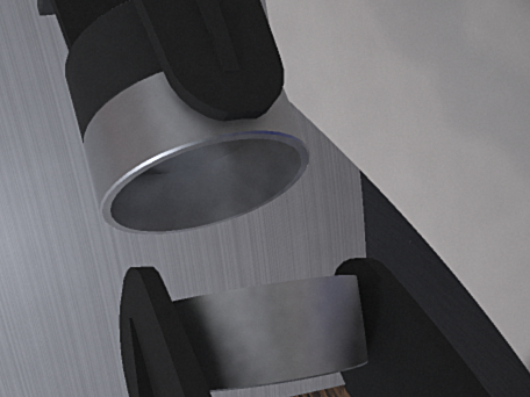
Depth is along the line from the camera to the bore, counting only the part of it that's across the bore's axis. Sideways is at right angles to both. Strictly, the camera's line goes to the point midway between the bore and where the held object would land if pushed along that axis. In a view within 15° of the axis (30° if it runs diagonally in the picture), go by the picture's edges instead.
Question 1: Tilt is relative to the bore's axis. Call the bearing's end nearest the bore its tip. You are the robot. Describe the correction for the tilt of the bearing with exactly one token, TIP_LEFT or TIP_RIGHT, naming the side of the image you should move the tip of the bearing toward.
TIP_LEFT

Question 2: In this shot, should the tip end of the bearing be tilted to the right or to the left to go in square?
It should be tilted to the left.

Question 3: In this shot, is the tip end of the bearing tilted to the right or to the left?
It's tilted to the right.

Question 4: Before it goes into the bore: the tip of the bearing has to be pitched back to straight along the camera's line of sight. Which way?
Away from the lens

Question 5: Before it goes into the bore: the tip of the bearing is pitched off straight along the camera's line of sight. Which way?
Toward the lens

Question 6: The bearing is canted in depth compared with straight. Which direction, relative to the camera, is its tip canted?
Toward the camera

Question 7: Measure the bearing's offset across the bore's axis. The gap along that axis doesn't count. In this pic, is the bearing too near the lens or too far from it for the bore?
Too near

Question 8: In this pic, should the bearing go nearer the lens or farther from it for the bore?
Farther

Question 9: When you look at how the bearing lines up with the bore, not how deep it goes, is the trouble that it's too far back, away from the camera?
No

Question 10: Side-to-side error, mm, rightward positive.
2.0 mm

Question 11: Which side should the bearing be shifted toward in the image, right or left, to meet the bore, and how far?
Left, 2.0 mm

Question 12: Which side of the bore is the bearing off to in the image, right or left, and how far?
Right, 2.0 mm
